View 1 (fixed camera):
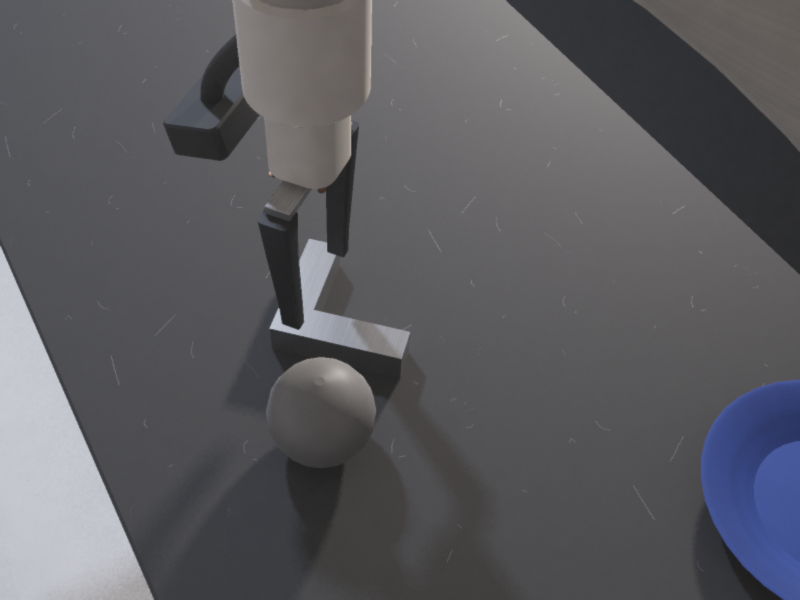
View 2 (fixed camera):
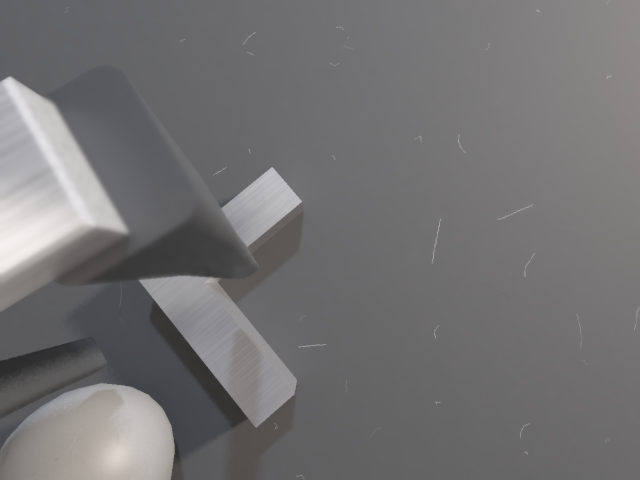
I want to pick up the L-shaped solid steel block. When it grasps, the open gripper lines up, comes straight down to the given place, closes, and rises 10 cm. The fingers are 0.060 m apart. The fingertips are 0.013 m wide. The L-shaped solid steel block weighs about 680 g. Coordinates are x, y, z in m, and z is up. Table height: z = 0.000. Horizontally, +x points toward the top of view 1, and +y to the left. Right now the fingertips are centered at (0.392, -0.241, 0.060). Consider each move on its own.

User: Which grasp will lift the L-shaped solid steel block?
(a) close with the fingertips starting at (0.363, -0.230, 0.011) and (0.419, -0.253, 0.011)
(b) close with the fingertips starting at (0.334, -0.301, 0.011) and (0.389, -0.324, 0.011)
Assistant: (a)

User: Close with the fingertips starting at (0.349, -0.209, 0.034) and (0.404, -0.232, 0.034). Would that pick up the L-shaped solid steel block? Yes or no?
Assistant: No

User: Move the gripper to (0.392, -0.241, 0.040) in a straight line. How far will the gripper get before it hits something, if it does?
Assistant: All the way

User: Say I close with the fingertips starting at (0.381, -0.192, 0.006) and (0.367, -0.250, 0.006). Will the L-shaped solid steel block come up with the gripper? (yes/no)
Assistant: no

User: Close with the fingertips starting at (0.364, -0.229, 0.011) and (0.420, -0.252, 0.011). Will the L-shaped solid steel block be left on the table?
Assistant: No.

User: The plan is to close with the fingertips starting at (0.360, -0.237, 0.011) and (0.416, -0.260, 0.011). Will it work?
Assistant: Yes
